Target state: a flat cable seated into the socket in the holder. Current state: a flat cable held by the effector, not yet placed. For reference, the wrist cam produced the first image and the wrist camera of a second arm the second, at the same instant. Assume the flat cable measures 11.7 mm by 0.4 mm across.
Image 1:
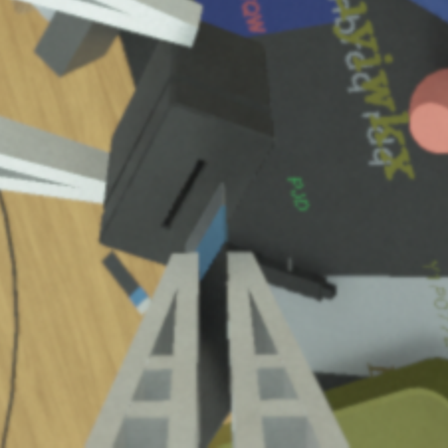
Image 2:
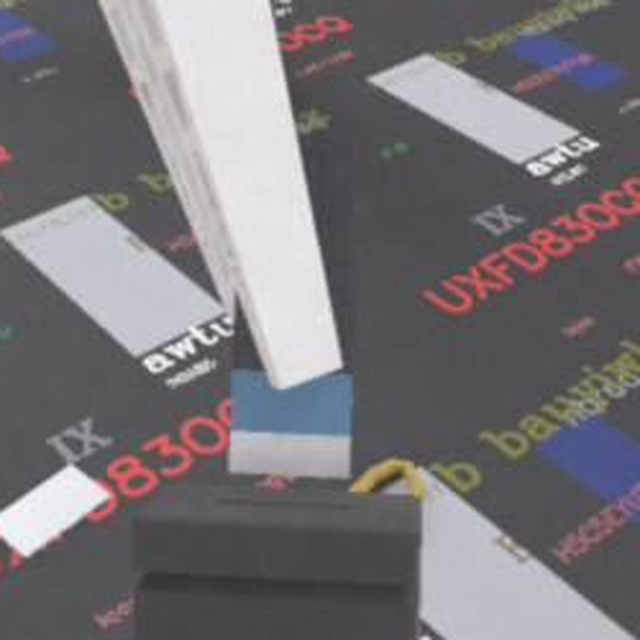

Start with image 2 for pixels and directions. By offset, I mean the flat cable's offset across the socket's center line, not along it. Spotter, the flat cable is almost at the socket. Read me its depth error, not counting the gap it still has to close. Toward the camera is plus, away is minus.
-2.9 mm

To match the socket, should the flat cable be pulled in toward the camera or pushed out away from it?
Pulled in

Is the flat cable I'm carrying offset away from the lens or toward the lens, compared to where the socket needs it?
It's offset away from the lens.
